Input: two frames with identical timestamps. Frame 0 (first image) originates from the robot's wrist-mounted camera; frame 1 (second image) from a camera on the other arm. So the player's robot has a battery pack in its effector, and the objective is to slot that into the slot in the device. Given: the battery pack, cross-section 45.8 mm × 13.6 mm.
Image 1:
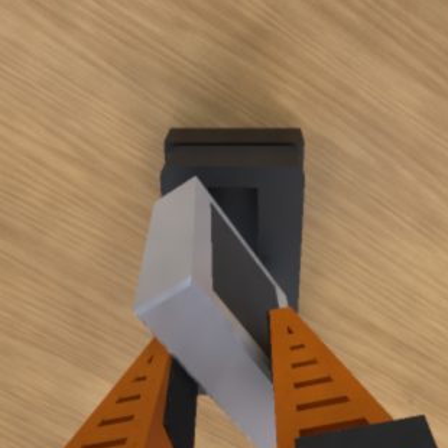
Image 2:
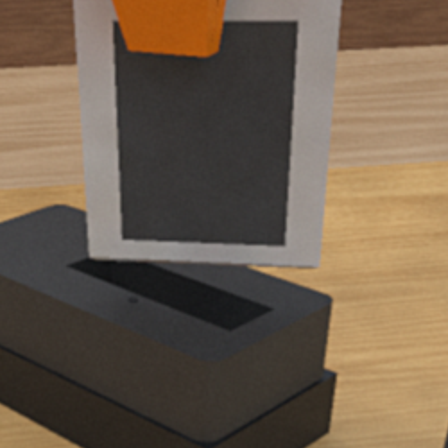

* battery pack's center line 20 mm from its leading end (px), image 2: (207, 156)
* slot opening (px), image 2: (165, 286)
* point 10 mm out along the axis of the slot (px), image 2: (167, 241)
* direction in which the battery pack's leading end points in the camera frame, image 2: [0.05, 0.82, 0.58]
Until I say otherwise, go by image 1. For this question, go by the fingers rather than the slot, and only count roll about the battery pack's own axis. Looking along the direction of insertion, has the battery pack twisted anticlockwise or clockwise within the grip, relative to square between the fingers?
anticlockwise
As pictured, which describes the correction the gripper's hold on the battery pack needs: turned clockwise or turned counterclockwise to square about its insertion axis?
It needs to be turned clockwise.
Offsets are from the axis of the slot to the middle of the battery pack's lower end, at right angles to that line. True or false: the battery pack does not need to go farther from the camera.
False
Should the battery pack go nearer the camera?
No
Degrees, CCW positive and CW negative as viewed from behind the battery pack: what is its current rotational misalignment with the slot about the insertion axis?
33.2°
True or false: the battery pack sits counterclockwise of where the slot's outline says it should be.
True.
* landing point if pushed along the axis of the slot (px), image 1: (224, 233)
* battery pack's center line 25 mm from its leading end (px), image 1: (225, 299)
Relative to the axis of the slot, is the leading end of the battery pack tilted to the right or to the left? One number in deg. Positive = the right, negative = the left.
-4.4
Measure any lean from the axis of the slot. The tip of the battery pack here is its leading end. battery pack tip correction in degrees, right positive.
4.4
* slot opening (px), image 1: (233, 257)
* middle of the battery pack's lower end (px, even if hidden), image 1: (222, 249)
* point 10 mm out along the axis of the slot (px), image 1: (232, 275)
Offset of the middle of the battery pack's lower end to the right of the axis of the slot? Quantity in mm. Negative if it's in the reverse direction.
-3
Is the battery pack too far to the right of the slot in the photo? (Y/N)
N
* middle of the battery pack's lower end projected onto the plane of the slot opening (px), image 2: (203, 294)
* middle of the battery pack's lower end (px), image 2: (206, 251)
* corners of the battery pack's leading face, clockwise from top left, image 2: (106, 235), (315, 243), (314, 269), (95, 259)
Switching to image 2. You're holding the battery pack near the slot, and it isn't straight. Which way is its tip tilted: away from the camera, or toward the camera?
away
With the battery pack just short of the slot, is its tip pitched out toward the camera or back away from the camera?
Back away from the camera
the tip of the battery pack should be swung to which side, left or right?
left
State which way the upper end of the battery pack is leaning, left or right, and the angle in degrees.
Left, 2.4 degrees
